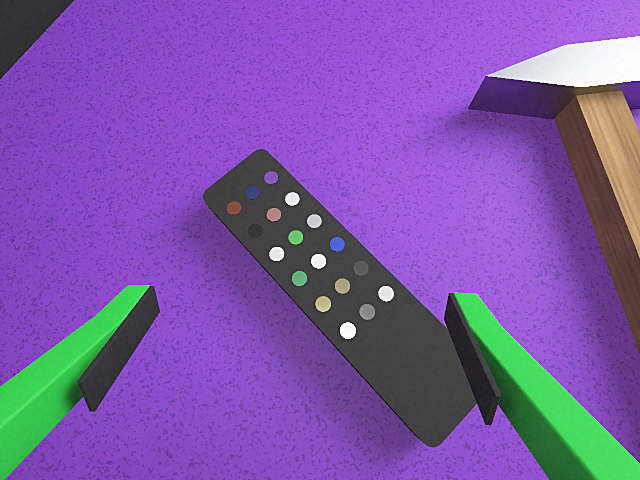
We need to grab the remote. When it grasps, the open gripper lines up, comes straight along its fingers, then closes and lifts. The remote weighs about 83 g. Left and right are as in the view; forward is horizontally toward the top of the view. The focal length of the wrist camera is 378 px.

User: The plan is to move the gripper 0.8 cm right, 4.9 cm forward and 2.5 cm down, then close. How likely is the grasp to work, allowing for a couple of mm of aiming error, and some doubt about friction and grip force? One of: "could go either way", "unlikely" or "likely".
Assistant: unlikely

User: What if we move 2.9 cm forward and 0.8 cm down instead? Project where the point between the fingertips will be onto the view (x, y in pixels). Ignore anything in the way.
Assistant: (302, 228)

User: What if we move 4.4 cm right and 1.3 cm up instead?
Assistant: (443, 296)

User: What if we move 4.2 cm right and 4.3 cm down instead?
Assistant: (401, 316)
